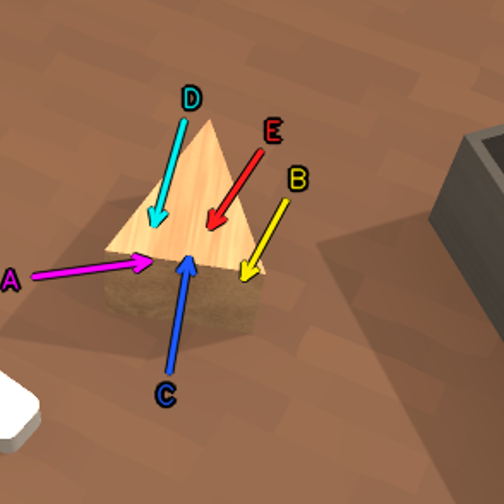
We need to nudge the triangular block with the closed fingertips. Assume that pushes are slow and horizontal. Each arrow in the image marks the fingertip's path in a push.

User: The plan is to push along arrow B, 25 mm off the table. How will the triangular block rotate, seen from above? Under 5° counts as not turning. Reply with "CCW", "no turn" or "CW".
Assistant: CW
